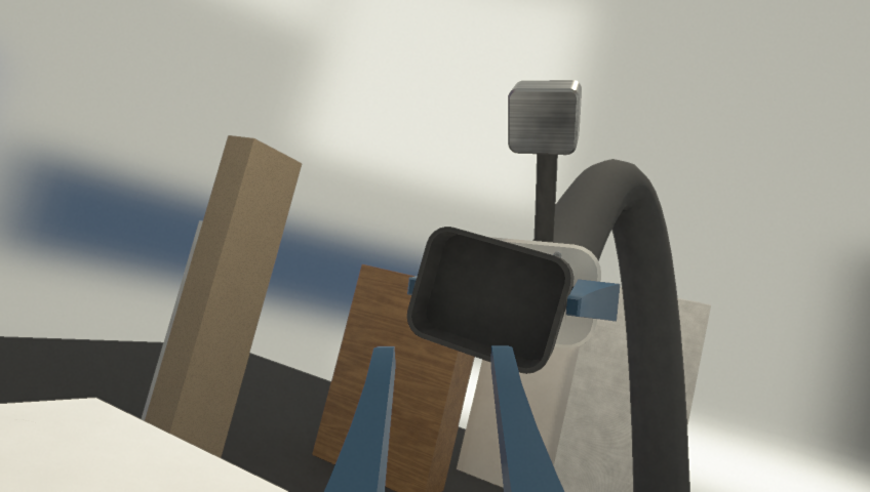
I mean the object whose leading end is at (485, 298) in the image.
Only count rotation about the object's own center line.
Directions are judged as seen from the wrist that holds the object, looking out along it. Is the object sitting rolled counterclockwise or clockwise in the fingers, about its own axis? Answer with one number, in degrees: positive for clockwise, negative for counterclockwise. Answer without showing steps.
-10

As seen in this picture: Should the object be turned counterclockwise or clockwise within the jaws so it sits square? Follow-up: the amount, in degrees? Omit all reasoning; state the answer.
counterclockwise, 10°

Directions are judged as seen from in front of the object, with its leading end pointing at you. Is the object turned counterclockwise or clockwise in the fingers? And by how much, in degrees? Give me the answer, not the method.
clockwise, 10°
